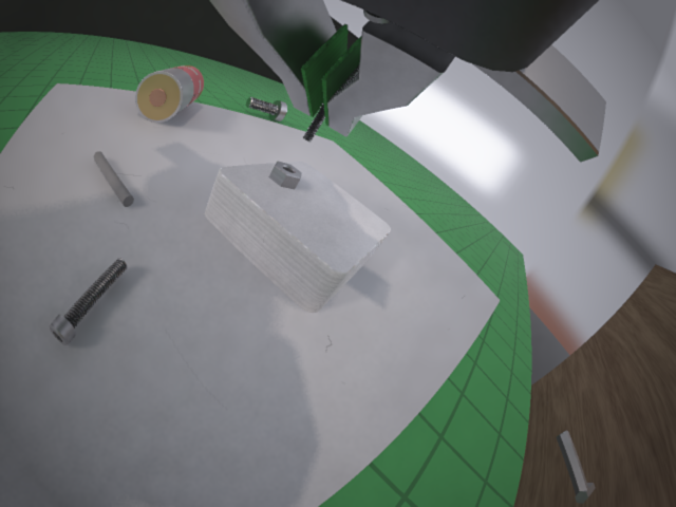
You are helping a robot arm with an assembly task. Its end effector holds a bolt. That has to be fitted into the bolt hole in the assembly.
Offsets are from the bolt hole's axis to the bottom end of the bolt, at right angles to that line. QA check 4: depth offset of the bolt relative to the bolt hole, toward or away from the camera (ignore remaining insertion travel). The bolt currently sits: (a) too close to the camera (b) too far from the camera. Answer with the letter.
b
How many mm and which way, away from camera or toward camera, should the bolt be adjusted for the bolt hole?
3 mm toward the camera.
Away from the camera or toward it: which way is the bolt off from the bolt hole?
away
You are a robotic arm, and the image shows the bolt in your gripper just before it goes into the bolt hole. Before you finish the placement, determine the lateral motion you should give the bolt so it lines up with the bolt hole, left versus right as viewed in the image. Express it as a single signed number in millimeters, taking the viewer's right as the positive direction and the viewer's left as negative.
-1 mm
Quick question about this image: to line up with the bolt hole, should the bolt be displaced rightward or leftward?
It should be displaced leftward.
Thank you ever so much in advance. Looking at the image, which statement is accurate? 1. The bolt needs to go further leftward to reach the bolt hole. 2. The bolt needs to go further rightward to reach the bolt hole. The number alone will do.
1
